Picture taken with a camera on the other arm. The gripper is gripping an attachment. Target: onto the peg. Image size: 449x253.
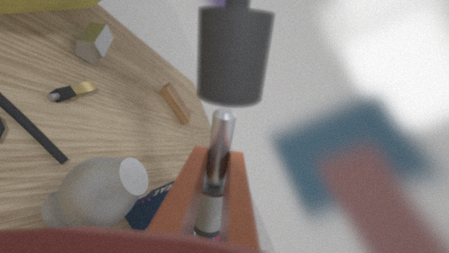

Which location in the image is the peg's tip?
(225, 110)

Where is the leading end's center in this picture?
(229, 96)

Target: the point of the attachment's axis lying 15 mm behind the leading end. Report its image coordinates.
(236, 11)

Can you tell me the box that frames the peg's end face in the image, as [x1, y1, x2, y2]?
[217, 107, 232, 113]

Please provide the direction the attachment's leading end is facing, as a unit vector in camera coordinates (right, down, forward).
[-0.07, 0.90, 0.42]

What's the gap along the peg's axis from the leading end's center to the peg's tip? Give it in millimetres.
14 mm

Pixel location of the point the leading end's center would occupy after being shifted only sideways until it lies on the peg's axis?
(231, 69)

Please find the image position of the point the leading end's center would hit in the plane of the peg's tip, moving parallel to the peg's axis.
(220, 151)

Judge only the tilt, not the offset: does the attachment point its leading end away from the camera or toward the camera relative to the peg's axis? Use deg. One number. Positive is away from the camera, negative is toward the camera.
-3

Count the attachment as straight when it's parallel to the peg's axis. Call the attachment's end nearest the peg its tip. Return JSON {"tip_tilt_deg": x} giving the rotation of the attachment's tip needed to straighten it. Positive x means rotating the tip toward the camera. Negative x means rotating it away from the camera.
{"tip_tilt_deg": -3}

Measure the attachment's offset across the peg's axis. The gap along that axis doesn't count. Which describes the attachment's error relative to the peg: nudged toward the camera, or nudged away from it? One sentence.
It's nudged toward the camera.

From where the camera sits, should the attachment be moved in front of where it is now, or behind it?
behind
